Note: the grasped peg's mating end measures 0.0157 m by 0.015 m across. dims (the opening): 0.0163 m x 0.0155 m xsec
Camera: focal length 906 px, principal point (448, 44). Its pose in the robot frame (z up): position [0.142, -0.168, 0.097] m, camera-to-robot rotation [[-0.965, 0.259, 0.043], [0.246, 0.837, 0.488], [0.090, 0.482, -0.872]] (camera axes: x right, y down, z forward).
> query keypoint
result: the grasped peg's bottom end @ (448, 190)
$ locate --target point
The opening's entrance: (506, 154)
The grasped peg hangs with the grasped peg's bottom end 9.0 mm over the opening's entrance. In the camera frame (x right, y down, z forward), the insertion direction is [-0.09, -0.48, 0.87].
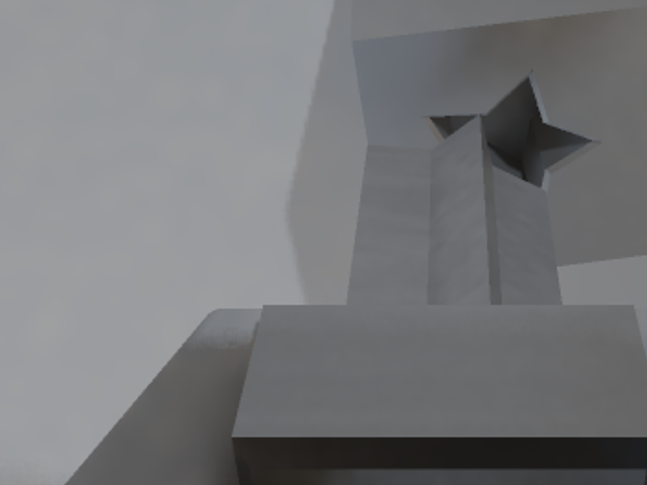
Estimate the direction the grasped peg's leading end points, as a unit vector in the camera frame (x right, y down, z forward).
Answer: [0.00, -0.49, 0.87]
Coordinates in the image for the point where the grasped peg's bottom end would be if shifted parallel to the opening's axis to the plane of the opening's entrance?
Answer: (439, 130)
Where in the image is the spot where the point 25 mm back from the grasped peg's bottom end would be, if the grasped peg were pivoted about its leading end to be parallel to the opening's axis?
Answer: (485, 444)
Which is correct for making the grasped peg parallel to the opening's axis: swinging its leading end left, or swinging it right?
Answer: Left
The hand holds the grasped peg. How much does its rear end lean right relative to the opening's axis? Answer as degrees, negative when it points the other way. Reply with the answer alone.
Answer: -5
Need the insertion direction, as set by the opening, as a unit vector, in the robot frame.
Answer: [0.00, 0.00, -1.00]
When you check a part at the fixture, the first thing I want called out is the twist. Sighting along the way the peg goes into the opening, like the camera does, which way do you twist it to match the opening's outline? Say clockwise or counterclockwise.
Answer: counterclockwise
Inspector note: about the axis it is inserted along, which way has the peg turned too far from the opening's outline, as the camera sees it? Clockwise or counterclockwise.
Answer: clockwise
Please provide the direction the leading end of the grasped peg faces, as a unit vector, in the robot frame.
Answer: [-0.09, 0.02, -1.00]
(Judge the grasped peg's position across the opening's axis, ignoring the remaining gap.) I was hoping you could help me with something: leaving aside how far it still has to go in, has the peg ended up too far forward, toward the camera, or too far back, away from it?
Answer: forward
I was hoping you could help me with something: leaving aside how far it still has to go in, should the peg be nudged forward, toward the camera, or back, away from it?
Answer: back
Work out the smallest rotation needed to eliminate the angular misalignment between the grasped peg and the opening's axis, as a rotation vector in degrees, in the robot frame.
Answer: [-1, -5, 0]
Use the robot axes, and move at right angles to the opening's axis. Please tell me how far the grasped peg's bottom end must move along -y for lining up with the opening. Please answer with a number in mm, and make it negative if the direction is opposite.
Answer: -4.6
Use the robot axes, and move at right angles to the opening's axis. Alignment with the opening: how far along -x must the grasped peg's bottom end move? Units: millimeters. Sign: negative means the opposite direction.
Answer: 5.4
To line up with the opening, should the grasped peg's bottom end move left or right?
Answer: Right
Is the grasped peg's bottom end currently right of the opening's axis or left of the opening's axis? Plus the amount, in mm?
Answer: Left, 5.7 mm
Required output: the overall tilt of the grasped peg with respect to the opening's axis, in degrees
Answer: 5 degrees
